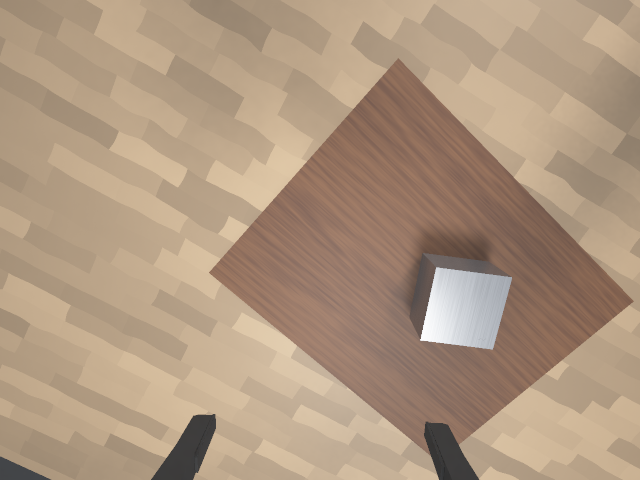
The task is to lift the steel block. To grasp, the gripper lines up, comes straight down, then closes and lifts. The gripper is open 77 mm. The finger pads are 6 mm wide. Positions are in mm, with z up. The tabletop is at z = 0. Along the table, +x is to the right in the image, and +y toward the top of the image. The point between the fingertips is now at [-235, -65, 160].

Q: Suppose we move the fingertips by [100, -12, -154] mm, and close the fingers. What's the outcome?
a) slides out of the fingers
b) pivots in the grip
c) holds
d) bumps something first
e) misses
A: c

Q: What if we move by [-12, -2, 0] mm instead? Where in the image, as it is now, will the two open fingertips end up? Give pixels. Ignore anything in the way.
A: [183, 424] and [390, 431]

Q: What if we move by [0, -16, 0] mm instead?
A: [218, 457] and [421, 465]

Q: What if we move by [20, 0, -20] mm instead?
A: [276, 387] and [460, 394]

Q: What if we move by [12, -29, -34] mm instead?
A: [267, 421] and [427, 427]
